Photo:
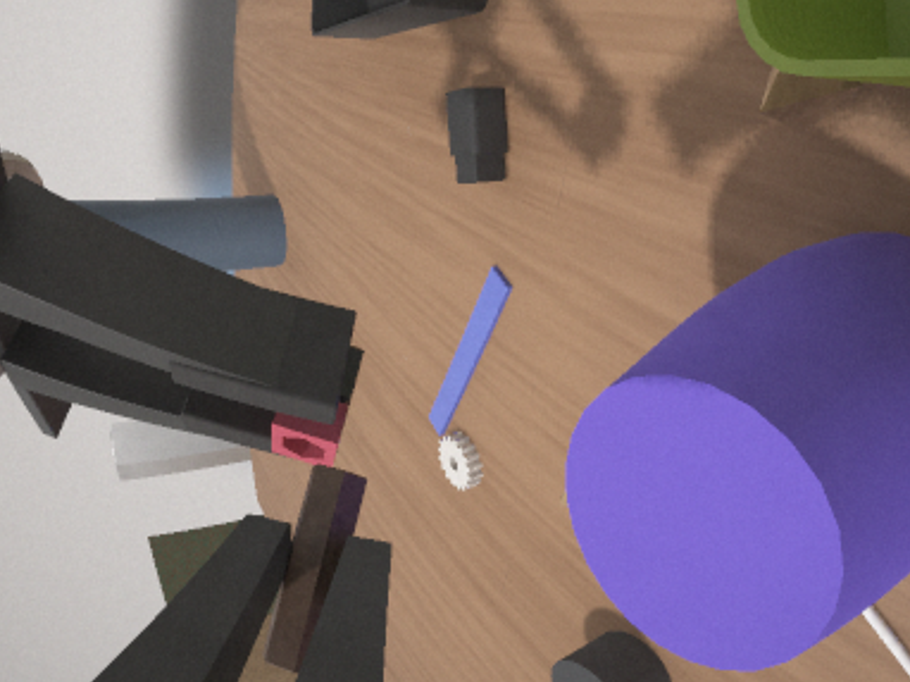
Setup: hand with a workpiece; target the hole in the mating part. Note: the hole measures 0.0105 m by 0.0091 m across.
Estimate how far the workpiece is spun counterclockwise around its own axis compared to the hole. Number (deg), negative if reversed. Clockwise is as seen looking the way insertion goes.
-9
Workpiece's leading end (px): (339, 471)
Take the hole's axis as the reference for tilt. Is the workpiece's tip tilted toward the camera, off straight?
Yes.
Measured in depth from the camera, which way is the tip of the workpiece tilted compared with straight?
Toward the camera
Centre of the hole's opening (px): (303, 448)
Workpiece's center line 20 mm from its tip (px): (310, 583)
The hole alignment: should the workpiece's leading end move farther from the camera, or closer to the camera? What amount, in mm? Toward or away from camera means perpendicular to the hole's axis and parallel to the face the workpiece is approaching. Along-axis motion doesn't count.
23.7 mm farther
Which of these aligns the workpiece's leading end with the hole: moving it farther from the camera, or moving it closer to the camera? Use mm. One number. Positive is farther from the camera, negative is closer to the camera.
23.7
